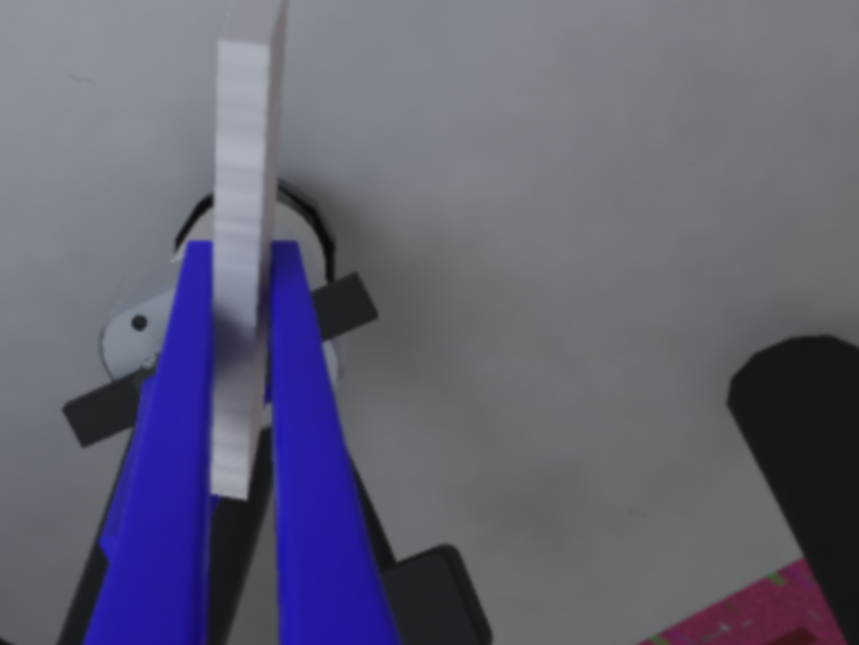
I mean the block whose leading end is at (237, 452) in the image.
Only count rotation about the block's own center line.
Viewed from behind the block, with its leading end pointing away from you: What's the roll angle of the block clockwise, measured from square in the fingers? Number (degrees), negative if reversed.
10
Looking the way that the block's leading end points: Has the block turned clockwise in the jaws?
yes
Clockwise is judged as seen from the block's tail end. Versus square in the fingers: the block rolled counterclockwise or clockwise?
clockwise
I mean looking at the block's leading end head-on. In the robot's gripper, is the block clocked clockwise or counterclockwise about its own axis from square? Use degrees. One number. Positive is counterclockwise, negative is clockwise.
10
